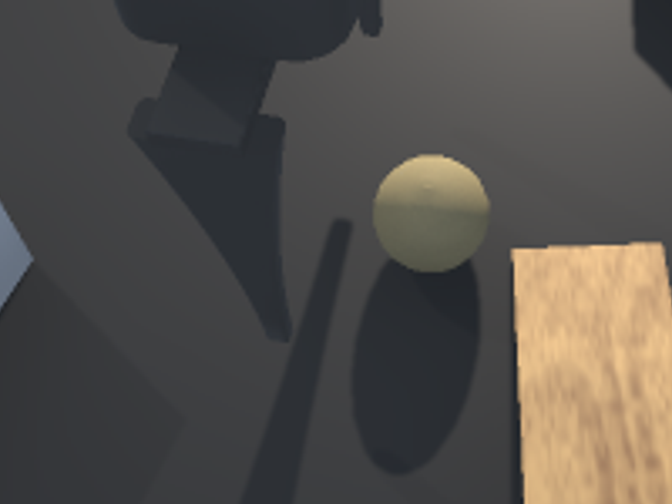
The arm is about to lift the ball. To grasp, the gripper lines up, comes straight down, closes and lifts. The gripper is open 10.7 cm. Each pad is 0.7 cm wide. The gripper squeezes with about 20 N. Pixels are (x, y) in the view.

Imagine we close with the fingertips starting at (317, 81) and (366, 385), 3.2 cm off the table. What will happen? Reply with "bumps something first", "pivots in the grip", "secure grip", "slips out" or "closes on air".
closes on air
